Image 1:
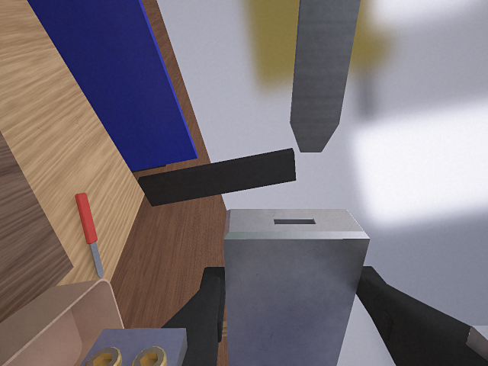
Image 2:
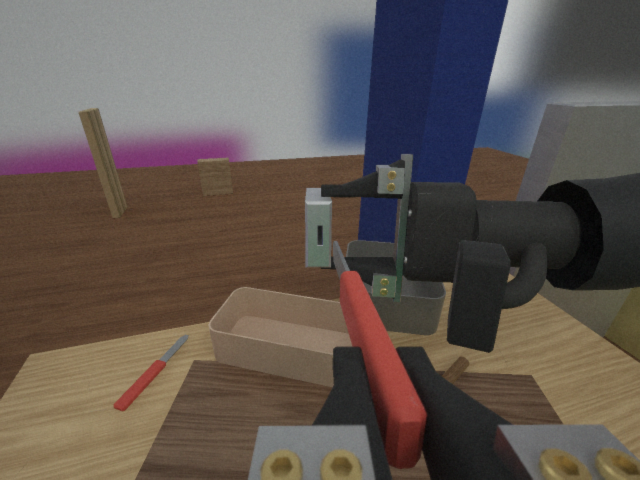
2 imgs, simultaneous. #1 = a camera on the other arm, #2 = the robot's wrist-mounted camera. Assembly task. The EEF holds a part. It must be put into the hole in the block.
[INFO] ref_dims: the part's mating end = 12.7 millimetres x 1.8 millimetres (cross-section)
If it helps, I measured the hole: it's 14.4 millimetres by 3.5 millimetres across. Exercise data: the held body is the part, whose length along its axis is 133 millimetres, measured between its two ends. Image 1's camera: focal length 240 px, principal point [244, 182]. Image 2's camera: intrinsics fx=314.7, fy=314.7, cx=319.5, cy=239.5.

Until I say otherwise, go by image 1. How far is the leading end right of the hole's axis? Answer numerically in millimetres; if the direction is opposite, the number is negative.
2.7
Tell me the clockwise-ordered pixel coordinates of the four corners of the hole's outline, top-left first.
[273, 218], [312, 218], [315, 223], [274, 223]
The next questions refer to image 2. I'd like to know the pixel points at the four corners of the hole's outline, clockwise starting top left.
[317, 225], [322, 225], [322, 245], [317, 245]
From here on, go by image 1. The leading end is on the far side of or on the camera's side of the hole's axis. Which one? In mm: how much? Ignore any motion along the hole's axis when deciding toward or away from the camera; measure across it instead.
7.2 mm to the camera's side
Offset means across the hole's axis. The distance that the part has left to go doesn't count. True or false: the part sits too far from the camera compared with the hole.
False
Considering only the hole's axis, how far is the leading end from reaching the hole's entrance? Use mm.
28.0 mm
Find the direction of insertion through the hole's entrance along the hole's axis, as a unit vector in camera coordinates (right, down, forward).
[0.00, 0.91, 0.41]
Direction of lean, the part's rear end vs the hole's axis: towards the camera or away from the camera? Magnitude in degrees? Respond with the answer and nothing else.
3° towards
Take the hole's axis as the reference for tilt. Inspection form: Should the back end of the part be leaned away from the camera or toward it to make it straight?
The back end should be leaned 3° away from the camera.
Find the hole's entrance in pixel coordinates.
[294, 221]
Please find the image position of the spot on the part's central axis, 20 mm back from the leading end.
[320, 74]
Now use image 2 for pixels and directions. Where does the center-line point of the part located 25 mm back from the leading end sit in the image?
[339, 261]
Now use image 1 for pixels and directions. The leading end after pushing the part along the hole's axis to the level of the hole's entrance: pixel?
[300, 233]
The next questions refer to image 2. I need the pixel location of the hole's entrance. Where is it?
[320, 235]
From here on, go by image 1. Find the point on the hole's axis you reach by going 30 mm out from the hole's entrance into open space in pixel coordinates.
[302, 138]
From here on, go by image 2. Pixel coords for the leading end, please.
[333, 247]
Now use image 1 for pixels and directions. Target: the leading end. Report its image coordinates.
[310, 151]
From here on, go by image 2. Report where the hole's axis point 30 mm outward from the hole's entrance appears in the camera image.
[321, 249]
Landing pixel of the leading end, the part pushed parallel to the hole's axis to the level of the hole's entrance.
[331, 234]
